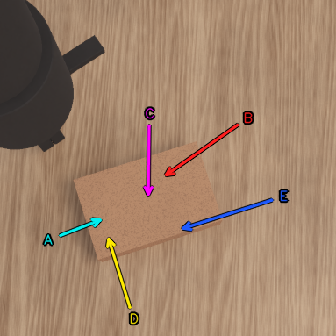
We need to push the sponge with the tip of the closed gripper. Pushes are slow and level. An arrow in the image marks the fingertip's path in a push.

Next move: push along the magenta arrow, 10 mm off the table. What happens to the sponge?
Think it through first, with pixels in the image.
The push goes from (149, 125) to (148, 194).
In the image, it goes mostly down.
The center of mass is at (148, 202).
The push's line passes through the center of mass.
Pushing down, through the center of mass, slides it with almost no turn.
Answer: It slides along with almost no turn.
